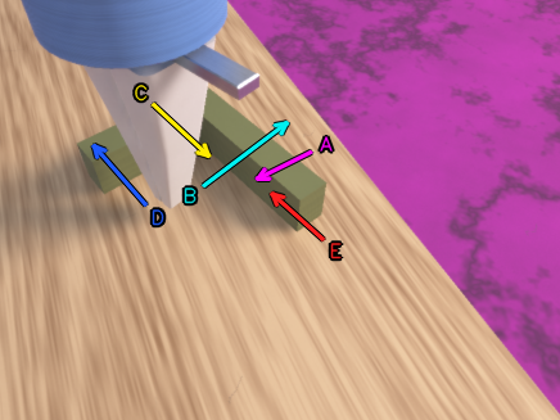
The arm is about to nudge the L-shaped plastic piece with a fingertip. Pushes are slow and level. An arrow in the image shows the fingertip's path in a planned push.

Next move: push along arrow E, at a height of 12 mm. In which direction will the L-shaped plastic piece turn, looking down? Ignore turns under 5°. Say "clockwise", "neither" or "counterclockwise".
neither
